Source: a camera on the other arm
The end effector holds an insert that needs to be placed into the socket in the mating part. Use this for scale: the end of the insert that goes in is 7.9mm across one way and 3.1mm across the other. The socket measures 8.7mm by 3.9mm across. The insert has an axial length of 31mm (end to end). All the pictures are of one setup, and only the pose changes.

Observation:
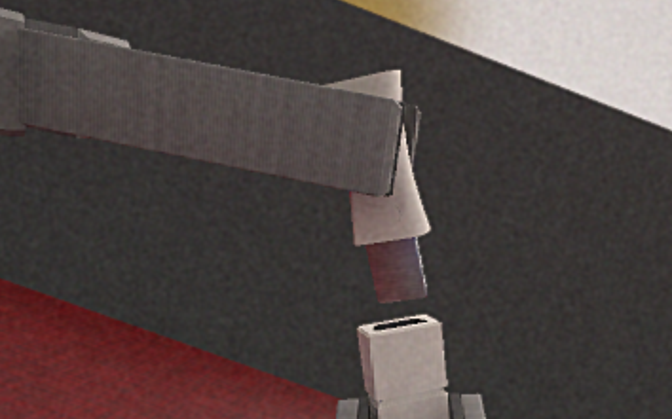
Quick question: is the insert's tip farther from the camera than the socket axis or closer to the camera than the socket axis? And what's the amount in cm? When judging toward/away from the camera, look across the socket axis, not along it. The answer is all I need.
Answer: 0.06 cm farther
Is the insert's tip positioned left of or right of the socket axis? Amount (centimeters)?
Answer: 0.15 cm right
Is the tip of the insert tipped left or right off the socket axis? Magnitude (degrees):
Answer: 5 degrees right
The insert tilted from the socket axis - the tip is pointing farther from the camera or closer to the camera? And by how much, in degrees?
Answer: 2 degrees farther
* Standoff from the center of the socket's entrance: 0.37 cm

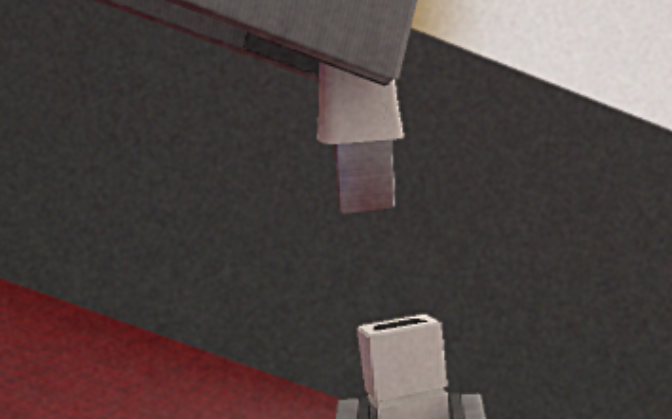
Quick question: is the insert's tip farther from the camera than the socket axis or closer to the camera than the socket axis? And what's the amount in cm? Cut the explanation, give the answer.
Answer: 0.40 cm closer
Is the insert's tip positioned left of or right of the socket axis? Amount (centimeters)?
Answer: 0.28 cm left
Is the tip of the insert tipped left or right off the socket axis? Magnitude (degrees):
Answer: 4 degrees left
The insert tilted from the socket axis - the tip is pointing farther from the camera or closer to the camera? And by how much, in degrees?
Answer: 9 degrees farther
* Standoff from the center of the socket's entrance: 1.78 cm

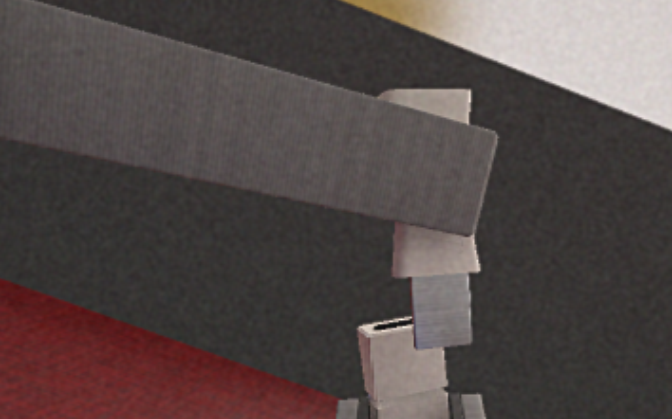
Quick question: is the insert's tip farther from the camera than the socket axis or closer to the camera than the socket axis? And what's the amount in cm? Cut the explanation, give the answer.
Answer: 1.65 cm closer
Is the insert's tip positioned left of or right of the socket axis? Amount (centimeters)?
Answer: 0.56 cm right
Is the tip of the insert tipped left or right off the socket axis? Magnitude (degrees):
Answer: 2 degrees left
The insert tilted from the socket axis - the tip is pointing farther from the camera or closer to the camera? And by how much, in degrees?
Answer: 8 degrees closer
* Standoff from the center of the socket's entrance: 0.05 cm

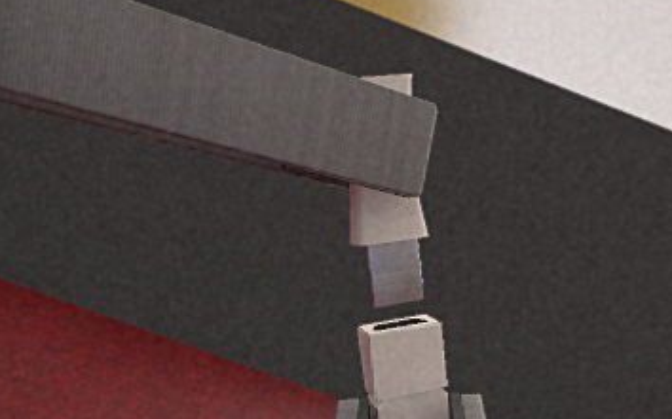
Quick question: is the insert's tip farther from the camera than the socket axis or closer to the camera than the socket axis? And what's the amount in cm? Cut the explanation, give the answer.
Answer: 0.03 cm closer
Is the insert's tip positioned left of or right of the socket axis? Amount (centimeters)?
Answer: 0.01 cm right
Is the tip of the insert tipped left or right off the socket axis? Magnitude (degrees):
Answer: 0 degrees
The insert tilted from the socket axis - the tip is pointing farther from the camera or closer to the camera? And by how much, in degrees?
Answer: 0 degrees
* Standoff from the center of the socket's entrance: 0.35 cm

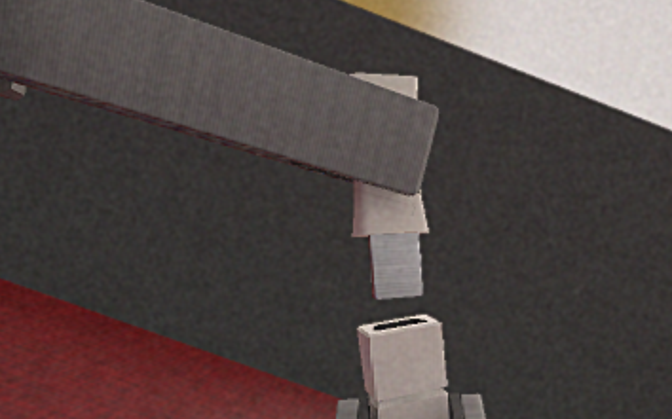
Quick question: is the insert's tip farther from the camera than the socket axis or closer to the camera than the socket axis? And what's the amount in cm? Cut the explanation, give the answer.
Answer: 0.04 cm farther
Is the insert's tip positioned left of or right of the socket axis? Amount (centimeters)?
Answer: 0.01 cm right
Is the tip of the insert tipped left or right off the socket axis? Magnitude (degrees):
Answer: 2 degrees left
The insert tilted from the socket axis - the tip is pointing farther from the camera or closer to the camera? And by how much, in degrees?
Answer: 10 degrees closer
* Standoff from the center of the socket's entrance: 0.40 cm

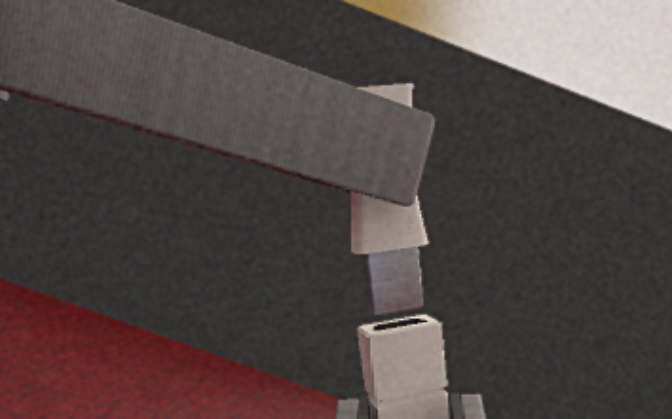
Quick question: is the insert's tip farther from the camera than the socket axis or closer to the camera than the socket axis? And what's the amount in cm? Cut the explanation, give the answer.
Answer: 0.00 cm
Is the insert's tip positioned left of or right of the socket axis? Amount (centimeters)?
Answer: 0.00 cm
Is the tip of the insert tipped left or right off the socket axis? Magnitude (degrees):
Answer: 0 degrees
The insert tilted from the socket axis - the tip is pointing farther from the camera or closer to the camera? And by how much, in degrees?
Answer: 0 degrees
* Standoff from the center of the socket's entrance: 0.23 cm

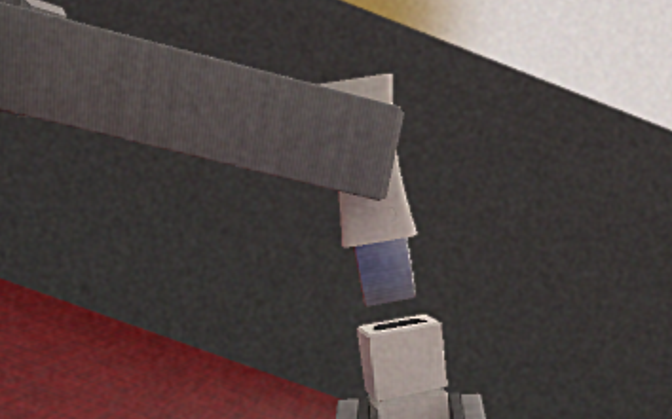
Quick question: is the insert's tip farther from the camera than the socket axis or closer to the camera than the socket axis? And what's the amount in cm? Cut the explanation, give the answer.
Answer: 0.12 cm farther
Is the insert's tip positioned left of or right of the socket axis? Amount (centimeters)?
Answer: 0.08 cm left
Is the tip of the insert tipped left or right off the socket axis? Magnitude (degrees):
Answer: 3 degrees right
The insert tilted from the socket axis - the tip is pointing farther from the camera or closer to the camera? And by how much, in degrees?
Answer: 1 degree farther
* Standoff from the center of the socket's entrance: 0.36 cm

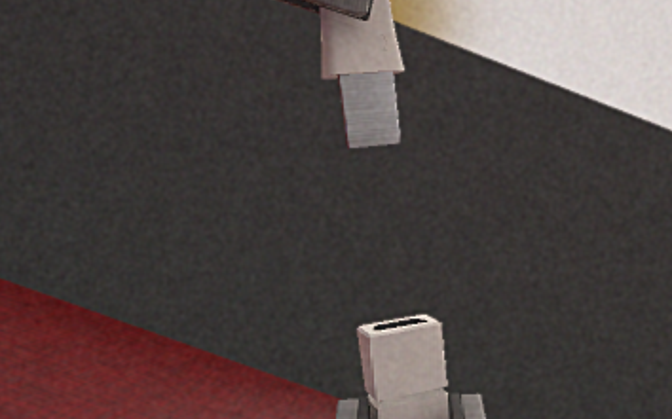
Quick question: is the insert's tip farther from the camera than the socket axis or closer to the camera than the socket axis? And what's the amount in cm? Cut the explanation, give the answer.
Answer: 0.11 cm farther
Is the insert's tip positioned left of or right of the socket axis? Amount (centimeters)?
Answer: 0.09 cm left
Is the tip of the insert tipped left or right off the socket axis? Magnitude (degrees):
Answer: 0 degrees
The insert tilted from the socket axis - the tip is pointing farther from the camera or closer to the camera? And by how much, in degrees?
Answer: 0 degrees
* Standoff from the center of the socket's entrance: 2.58 cm
